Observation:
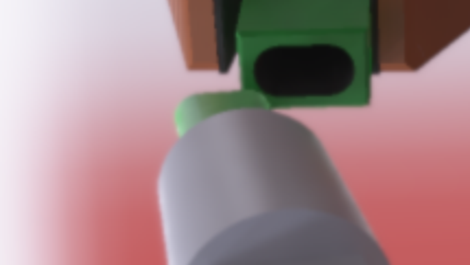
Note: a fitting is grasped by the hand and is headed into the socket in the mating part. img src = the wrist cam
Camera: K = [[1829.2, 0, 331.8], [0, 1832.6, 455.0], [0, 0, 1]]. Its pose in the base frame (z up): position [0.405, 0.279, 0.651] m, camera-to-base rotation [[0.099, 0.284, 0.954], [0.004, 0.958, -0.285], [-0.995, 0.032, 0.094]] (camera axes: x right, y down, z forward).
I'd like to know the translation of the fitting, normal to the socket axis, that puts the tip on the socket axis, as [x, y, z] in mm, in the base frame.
[-2.1, -2.1, -7.5]
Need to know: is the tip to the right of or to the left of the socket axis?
left
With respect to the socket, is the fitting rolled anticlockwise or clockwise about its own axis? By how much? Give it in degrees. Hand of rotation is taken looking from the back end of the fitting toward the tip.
clockwise, 2°
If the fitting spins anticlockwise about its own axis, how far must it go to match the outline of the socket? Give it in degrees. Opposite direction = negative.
2
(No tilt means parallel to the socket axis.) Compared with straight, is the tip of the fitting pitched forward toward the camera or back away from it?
The tip is pitched back away from the camera.
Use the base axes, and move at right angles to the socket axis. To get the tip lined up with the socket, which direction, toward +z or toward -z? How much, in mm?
-z, 7.5 mm
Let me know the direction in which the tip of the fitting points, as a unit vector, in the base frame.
[0.62, -0.75, 0.24]
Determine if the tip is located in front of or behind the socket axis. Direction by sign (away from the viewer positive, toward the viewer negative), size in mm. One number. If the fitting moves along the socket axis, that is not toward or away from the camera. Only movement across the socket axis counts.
4.7
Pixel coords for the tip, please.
(222, 113)
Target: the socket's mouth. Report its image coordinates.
(304, 70)
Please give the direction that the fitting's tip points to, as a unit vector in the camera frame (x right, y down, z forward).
[-0.18, -0.53, 0.83]
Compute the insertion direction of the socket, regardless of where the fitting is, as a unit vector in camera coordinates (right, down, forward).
[0.03, -0.54, 0.84]
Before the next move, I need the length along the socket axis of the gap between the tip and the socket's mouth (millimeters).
1.3 mm
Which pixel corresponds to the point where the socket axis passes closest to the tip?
(303, 76)
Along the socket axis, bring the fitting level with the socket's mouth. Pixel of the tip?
(223, 107)
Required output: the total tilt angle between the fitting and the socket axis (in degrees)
12°
